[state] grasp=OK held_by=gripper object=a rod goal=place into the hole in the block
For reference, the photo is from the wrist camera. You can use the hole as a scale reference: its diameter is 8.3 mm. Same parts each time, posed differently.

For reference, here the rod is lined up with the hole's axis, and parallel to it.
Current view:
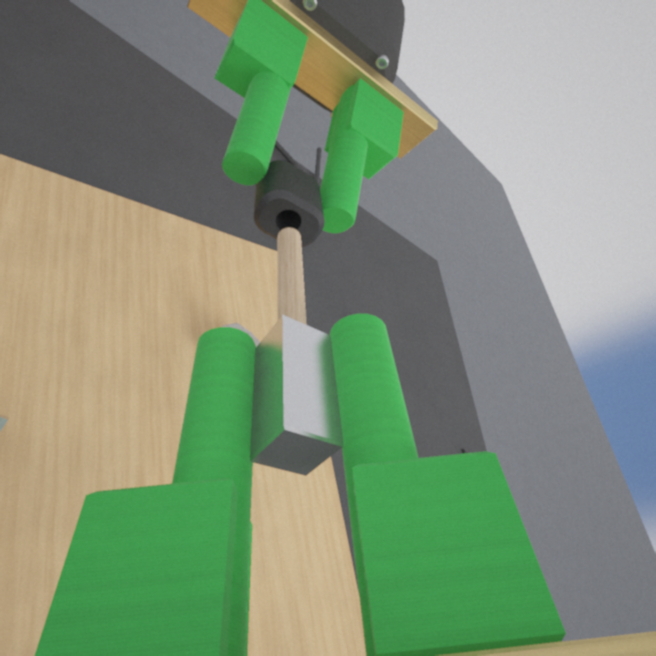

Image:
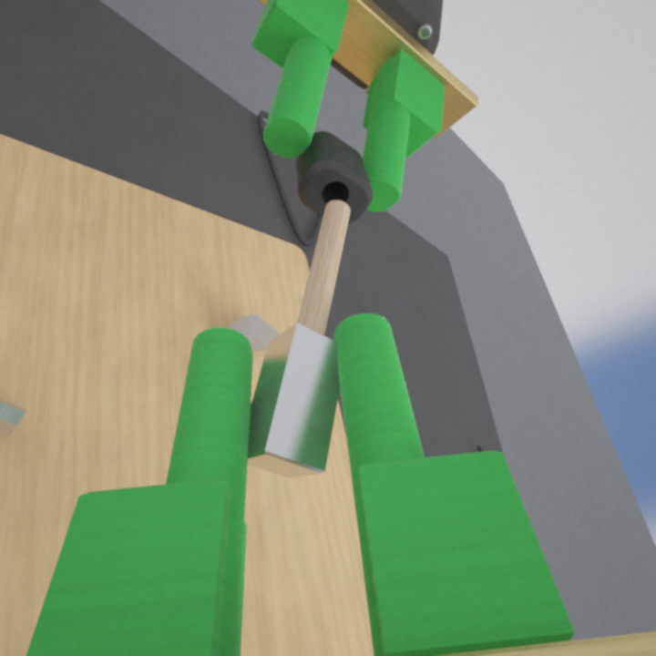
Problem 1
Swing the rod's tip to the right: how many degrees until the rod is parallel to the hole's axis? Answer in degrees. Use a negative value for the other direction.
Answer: -17.0
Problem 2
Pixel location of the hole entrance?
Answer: (335, 194)
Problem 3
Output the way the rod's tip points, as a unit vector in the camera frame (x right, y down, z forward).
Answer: [0.17, -0.84, 0.51]

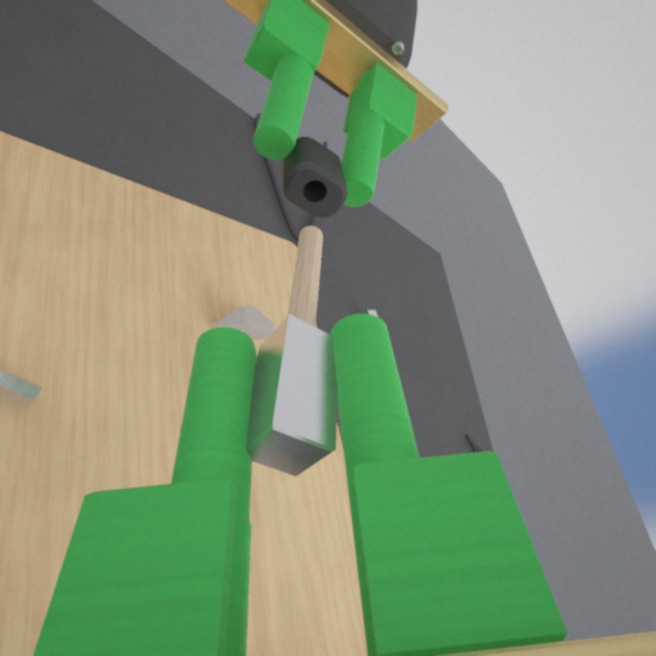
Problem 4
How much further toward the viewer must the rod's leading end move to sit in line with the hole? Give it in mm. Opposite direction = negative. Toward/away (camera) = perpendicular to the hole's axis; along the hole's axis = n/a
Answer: 0.2
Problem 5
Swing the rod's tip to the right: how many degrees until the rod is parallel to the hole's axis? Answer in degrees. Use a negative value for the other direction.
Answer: -6.9
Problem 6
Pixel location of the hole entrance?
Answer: (315, 191)
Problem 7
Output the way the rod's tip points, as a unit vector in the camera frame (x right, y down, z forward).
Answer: [0.04, -0.71, 0.70]

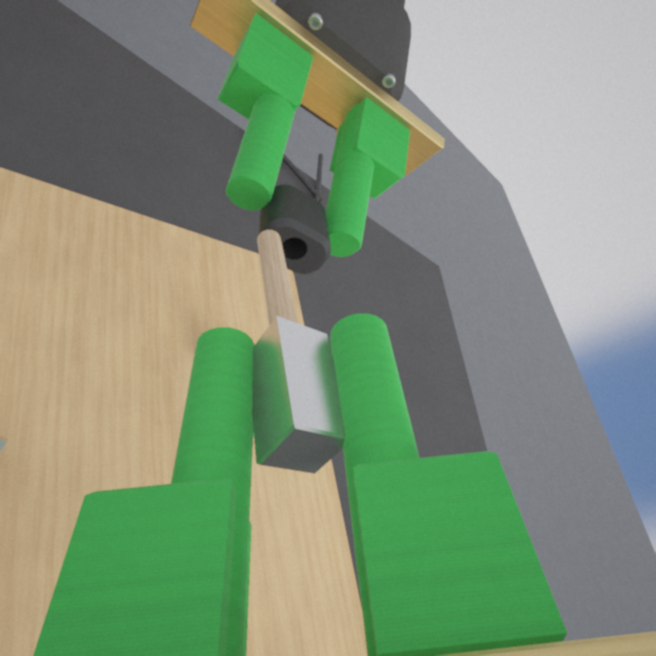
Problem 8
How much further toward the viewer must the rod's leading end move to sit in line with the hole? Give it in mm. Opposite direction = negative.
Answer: -3.5
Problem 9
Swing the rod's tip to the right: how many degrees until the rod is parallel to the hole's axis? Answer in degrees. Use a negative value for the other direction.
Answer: 6.3
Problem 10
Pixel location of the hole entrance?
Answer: (294, 248)
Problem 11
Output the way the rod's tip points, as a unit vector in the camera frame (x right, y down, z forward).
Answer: [-0.19, -0.69, 0.70]

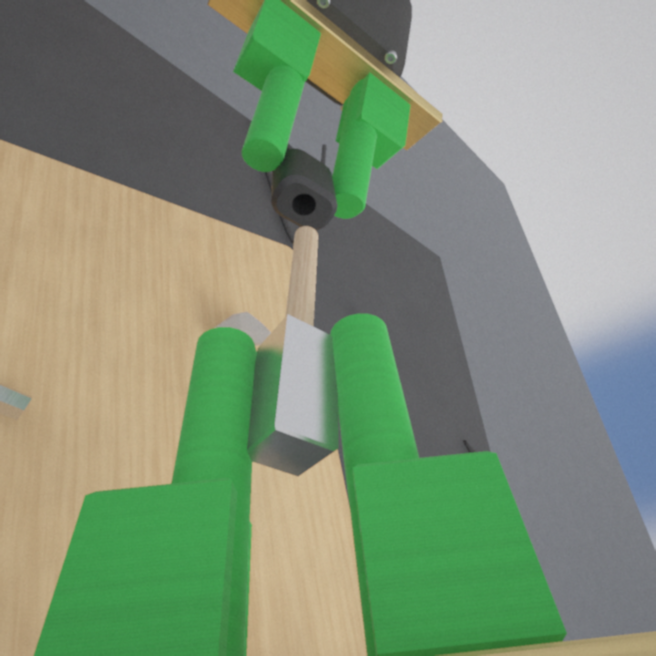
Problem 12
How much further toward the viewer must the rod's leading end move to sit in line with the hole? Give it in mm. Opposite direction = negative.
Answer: -1.6
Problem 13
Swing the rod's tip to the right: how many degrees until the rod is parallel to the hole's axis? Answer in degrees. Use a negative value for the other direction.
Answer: -5.1
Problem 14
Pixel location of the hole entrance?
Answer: (304, 204)
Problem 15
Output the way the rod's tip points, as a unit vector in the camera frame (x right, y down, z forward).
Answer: [0.01, -0.71, 0.71]

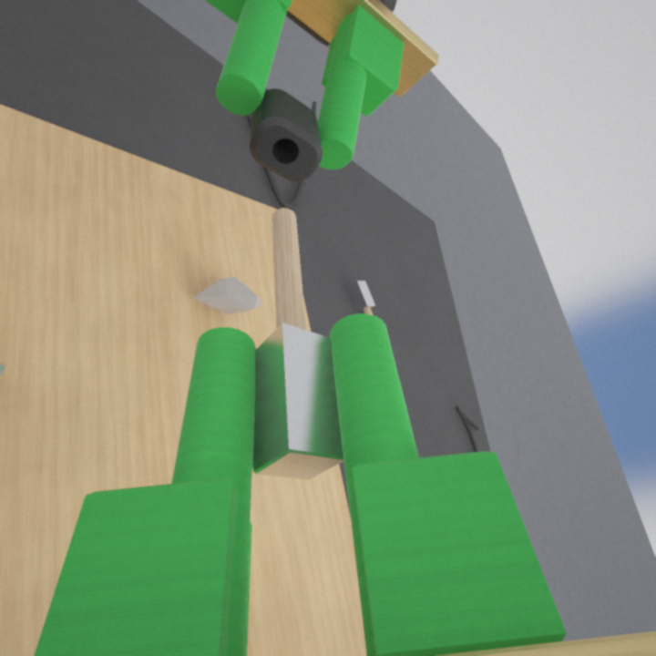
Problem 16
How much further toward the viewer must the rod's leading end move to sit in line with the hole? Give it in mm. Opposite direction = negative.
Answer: 8.4
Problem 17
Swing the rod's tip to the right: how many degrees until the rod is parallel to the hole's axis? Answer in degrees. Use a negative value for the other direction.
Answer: 1.0
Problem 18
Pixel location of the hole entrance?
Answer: (285, 151)
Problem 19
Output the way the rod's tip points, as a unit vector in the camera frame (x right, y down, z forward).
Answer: [-0.10, -0.81, 0.57]

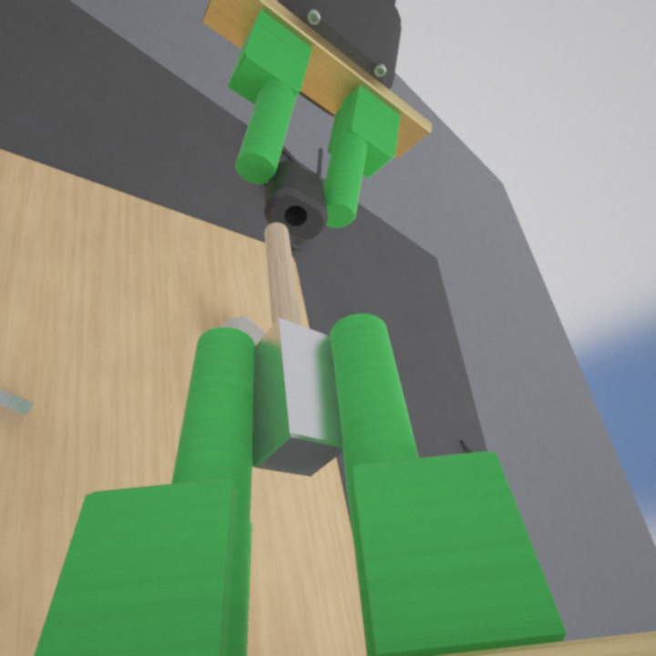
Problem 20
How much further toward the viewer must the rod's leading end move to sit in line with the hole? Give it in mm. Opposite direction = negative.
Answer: -8.8
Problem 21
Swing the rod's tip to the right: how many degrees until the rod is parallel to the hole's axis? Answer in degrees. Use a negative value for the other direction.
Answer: 3.8
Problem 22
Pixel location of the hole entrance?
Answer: (295, 216)
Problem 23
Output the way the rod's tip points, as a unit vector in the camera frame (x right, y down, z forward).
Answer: [-0.14, -0.73, 0.67]

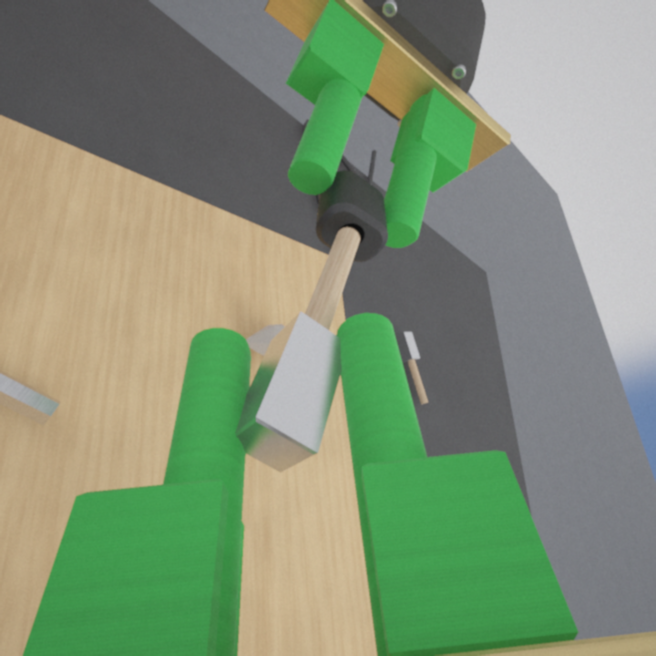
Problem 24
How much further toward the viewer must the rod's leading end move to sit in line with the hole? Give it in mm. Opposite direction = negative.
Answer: -1.3
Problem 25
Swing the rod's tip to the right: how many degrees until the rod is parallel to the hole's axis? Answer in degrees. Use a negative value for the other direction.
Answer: -11.7
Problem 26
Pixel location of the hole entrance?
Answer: (351, 234)
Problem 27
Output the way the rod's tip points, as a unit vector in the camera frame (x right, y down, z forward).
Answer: [0.24, -0.69, 0.69]
